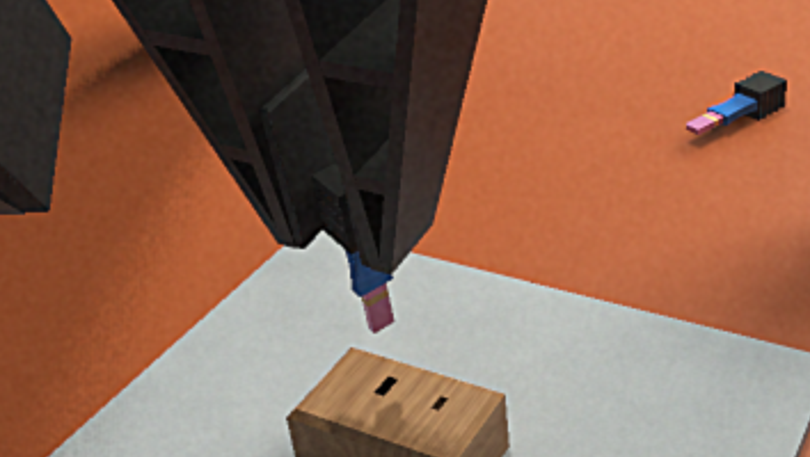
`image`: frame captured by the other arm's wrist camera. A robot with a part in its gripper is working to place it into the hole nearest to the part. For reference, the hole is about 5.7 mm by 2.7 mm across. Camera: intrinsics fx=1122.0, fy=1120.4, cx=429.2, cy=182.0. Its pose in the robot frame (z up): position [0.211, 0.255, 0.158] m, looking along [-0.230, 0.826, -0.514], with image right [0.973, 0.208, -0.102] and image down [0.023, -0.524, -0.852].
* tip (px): (381, 325)
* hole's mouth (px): (386, 386)
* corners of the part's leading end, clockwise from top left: (368, 329), (389, 317), (394, 322), (374, 334)
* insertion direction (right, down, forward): [0.10, 0.85, 0.51]
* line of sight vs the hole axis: 49°
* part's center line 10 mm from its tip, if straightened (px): (375, 285)
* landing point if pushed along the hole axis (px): (391, 387)
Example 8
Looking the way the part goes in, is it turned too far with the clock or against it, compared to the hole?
With it
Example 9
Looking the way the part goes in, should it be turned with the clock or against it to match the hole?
Against it
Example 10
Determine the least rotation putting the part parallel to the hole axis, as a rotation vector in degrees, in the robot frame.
[-5, 1, 0]
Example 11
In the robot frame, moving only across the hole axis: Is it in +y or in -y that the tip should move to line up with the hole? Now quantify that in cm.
0.04 cm +y
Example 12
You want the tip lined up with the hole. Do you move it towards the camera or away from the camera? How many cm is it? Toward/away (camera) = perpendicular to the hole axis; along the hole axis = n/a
0.08 cm away
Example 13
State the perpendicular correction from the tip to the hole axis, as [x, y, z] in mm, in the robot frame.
[-1.3, 0.4, 0.0]
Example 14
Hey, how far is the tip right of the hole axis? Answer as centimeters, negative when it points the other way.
+0.11
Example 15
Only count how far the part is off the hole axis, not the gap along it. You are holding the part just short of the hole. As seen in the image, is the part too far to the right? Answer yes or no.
Yes
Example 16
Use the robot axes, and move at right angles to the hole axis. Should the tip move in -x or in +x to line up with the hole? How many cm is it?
0.13 cm -x
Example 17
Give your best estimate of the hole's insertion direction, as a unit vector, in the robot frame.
[0.00, 0.00, -1.00]
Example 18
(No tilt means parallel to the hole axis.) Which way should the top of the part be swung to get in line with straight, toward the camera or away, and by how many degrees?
Away from the camera, 5°
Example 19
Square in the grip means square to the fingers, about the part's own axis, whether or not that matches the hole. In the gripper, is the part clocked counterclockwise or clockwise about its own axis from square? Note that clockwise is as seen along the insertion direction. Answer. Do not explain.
clockwise
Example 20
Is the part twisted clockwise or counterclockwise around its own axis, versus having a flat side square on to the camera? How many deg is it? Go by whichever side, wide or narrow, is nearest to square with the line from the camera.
Hard to tell from this view: probably between 14° counterclockwise and 48° counterclockwise. A closer look or another angle would help.
